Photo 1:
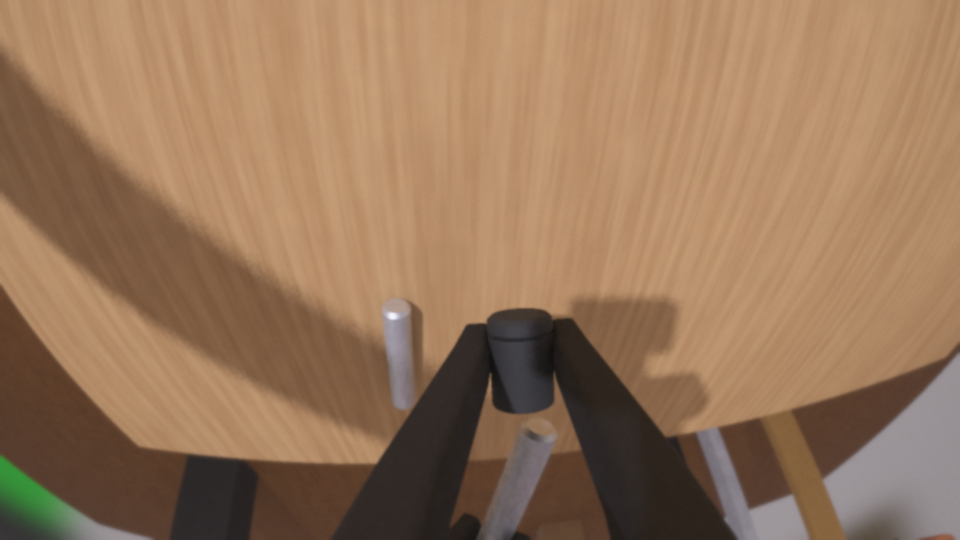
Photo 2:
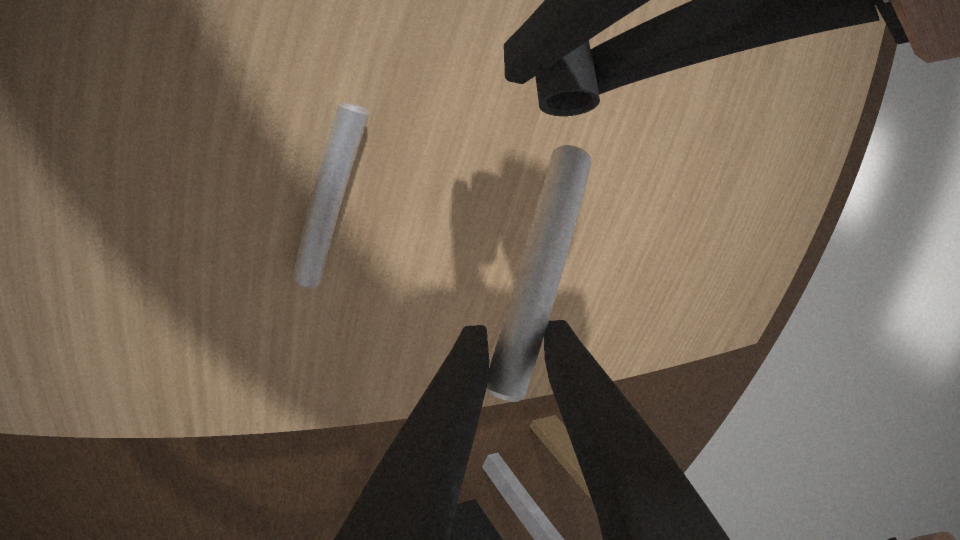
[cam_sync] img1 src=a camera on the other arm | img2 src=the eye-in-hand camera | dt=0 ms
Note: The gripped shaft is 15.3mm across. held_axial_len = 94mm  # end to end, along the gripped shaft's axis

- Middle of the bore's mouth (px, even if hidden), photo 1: (523, 400)
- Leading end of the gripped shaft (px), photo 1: (540, 426)
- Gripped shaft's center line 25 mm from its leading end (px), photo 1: (522, 471)
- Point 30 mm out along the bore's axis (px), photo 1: (526, 470)
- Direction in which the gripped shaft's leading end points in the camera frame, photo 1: [0.24, -0.92, -0.31]
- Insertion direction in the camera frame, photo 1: [-0.07, -0.99, -0.13]
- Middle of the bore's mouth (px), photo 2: (569, 103)
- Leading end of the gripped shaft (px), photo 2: (573, 151)
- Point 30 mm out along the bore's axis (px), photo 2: (579, 181)
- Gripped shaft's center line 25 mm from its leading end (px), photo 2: (557, 213)
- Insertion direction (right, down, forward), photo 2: [-0.07, -0.99, 0.08]
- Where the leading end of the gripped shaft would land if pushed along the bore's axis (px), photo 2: (568, 115)
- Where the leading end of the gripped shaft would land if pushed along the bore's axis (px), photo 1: (539, 390)
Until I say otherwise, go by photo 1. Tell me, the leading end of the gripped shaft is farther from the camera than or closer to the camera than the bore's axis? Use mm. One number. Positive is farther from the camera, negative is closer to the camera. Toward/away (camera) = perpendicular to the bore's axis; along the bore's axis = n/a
8.7
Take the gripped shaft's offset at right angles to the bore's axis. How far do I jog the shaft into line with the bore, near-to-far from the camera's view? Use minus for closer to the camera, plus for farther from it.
-8.7 mm
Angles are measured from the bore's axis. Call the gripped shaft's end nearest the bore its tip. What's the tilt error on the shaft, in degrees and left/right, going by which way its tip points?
18° right
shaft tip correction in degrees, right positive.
-18
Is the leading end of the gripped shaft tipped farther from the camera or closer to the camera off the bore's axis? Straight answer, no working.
Closer
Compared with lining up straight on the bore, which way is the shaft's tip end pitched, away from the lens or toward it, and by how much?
Toward the lens, 10°
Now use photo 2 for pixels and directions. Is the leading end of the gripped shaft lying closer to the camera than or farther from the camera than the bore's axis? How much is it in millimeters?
10.6 mm farther
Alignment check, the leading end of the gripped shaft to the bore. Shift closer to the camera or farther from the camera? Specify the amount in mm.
10.6 mm closer
